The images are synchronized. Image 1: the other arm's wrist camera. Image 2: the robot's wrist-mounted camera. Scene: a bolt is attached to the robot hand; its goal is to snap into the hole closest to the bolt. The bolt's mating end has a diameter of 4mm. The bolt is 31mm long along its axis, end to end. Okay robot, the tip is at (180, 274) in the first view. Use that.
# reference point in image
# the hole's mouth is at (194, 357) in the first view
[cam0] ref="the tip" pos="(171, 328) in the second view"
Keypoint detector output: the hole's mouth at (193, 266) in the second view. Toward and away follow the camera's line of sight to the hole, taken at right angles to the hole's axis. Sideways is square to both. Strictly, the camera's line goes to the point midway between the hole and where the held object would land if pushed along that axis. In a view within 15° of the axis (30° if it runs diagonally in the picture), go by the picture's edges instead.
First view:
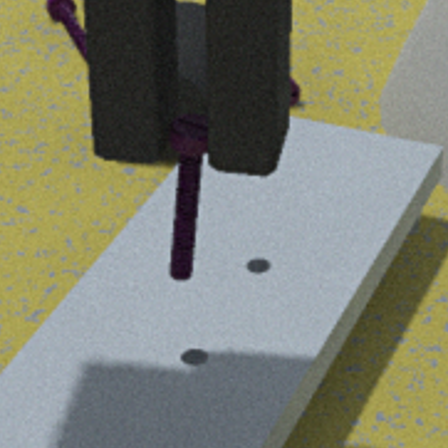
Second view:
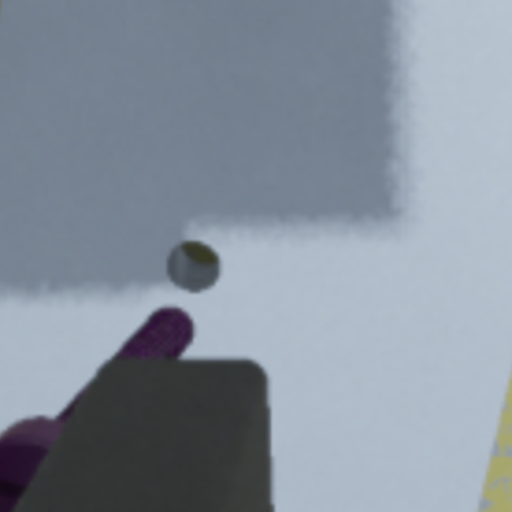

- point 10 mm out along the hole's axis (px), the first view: (191, 312)
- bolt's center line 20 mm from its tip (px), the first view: (189, 180)
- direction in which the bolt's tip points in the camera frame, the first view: [-0.16, 0.76, 0.63]
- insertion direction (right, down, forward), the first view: [-0.03, 0.80, 0.60]
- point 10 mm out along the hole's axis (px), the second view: (176, 305)
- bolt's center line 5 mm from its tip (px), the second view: (152, 349)
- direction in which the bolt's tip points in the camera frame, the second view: [0.10, -0.22, 0.97]
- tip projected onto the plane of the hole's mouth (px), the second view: (205, 249)
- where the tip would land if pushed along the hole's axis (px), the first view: (186, 362)
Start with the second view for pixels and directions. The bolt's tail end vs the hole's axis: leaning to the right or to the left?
left
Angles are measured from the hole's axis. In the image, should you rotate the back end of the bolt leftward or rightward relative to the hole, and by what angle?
Rightward, 8°
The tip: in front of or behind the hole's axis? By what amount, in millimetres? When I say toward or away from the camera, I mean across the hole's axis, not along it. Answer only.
in front, 1.9 mm
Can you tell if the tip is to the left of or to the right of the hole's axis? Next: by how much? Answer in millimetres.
right, 0.4 mm
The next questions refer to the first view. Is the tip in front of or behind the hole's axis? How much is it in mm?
in front, 1.3 mm
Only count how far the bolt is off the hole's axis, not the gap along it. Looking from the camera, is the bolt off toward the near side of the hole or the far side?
Near side
